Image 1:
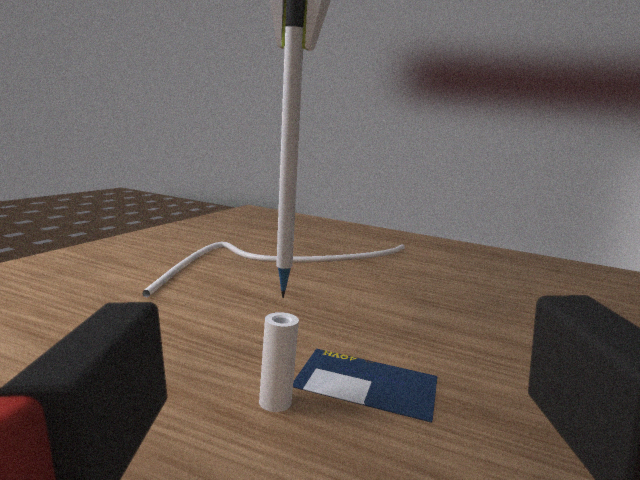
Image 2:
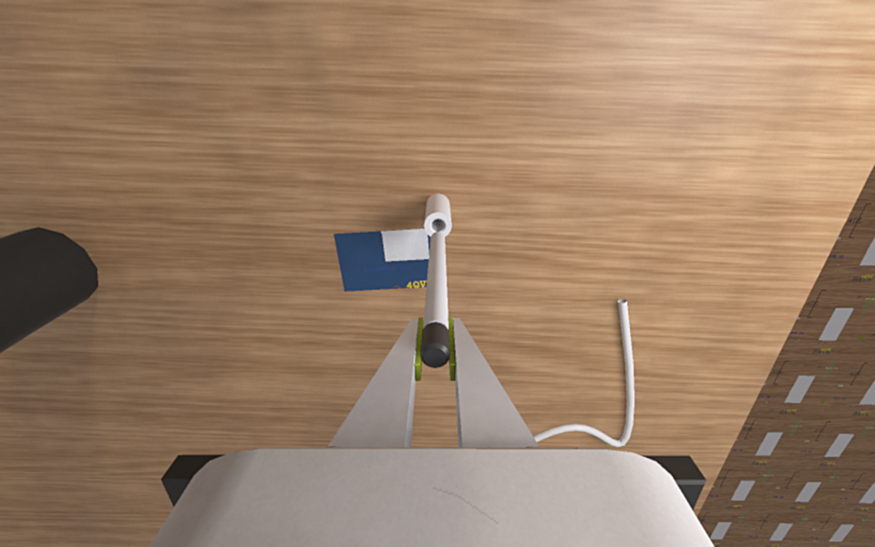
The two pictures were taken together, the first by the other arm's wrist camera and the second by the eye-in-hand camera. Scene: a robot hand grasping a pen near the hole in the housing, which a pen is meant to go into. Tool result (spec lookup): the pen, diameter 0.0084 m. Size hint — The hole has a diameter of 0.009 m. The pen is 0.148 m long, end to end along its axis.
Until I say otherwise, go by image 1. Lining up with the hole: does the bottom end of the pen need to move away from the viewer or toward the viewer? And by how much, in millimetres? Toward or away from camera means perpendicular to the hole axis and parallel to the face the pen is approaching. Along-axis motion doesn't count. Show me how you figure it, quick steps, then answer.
Image 1: leading end at [283, 297], hole at [282, 319]
Image 2: leading end at [437, 230], hole at [437, 225]
Let g be the gap along the axis, d the offset away from image 1's camera, and s the offset to the right in image 1
s ≈ -0.4 mm
In image 1 it looks 11.4 mm out along the axis: 0.91 g + 0.4 d = 11.4
In image 2 it looks 3.2 mm out along the axis: 0.32 g + 0.87 d + 0.38 s = 3.2
Solving: g = 12.9 mm, d = -0.9 mm
So: 0.9 mm away

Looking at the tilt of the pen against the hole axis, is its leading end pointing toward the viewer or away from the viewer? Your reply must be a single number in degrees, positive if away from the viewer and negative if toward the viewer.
+5

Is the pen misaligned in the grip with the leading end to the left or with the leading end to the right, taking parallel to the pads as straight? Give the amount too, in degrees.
0 degrees

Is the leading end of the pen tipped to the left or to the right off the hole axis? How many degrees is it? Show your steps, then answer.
Leading end at [283, 297]
50 mm back along its center line: [286, 208]
If it were straight, that would be at [290, 206]
The difference has a component of 3.2 px to the left
At about 1.97 px/mm, that's 3.2 / 1.97 = 1.6 mm
Its tail end leans asin(1.6 / 50) = 2° that way, so its leading end points to the right
So: 2 degrees right
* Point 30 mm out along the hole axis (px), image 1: [286, 267]
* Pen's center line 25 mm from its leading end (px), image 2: [437, 241]
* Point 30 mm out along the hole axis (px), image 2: [437, 241]
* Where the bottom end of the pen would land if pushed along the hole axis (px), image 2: [438, 224]
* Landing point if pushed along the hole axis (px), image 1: [281, 319]
